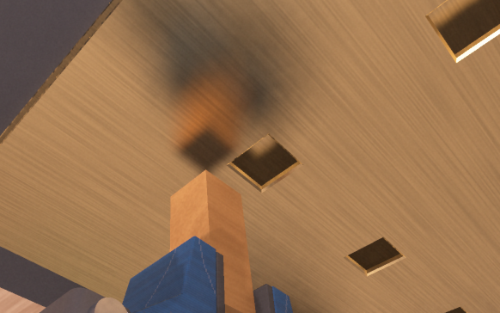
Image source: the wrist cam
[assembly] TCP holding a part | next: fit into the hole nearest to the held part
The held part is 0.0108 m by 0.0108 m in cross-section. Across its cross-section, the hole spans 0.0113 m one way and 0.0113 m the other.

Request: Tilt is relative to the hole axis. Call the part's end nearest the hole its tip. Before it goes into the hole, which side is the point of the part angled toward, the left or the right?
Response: It's angled toward the left.

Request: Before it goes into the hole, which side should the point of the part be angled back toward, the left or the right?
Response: It should be angled back toward the right.

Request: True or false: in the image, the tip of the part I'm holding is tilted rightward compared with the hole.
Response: False

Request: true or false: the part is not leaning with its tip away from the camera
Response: true

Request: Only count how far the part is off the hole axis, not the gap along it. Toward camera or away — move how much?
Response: 1.1 mm toward the camera.

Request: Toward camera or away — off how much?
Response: 1.1 mm away from the camera.

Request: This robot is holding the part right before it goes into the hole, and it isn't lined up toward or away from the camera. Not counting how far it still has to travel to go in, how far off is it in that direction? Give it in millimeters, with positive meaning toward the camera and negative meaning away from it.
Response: -1.1 mm

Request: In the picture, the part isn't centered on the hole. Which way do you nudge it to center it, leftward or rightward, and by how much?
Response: Rightward, 13.4 mm

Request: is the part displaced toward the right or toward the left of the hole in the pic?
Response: toward the left

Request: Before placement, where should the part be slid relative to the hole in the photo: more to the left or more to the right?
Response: It should be slid more to the right.
